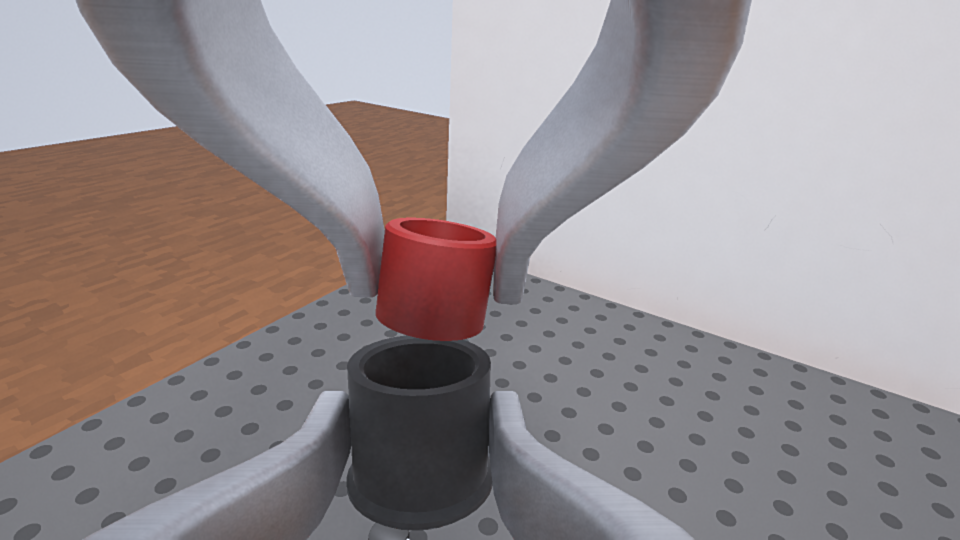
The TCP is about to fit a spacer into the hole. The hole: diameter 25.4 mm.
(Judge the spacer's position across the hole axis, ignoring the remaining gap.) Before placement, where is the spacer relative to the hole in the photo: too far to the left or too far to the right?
It's too far to the right.
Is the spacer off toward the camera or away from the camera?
away from the camera
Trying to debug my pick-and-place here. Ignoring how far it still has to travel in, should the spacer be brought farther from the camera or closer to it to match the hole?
Closer
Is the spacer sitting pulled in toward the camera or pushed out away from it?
Pushed out away from the camera, 2.3 mm.
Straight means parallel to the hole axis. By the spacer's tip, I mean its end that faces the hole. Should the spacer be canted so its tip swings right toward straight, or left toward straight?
Right
